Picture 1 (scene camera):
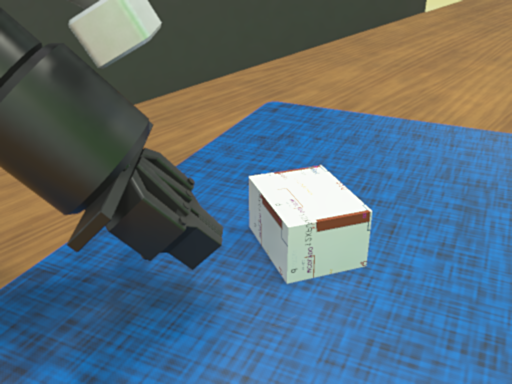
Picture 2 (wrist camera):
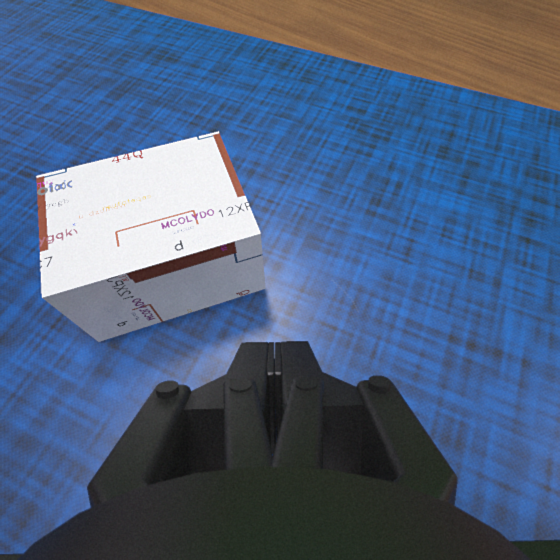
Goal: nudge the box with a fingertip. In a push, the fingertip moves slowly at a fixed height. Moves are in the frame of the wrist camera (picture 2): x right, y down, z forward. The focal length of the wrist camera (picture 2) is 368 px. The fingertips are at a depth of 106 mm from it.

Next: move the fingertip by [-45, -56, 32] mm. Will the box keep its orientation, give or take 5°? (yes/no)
no

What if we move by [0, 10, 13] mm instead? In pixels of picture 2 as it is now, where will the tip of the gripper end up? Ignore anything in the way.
[276, 398]

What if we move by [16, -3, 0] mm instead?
[332, 366]
